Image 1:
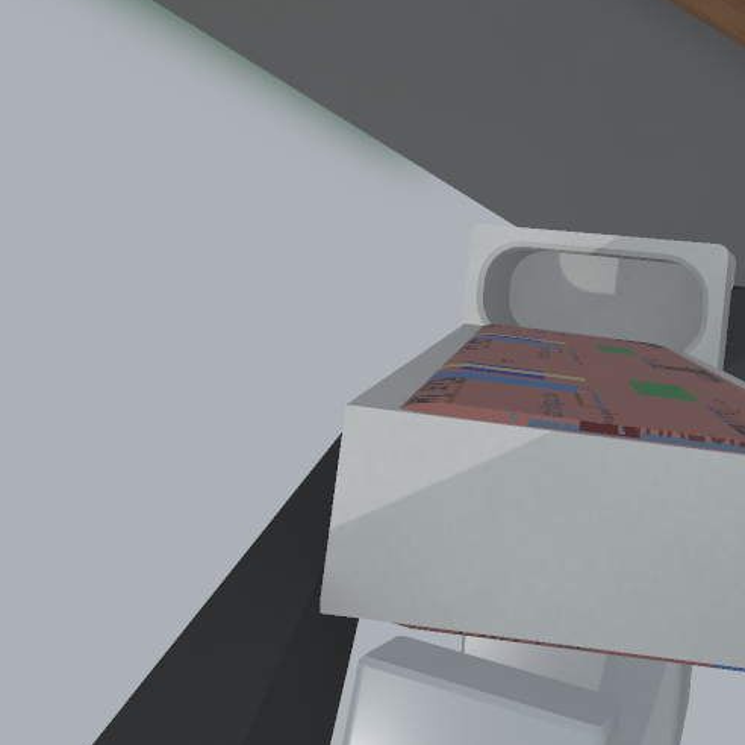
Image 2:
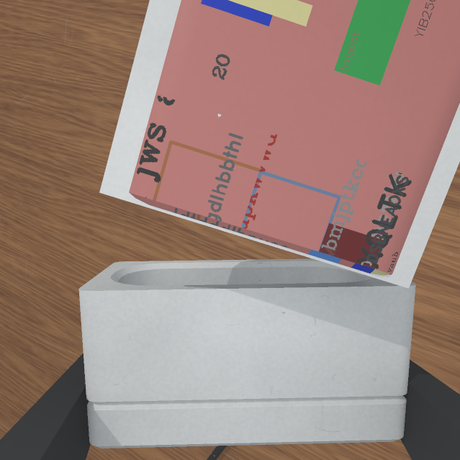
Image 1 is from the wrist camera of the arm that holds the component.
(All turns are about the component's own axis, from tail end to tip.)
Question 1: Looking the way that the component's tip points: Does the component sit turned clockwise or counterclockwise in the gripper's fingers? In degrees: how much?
8° clockwise
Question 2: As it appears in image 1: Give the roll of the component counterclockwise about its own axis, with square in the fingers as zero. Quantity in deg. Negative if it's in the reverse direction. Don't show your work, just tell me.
-8
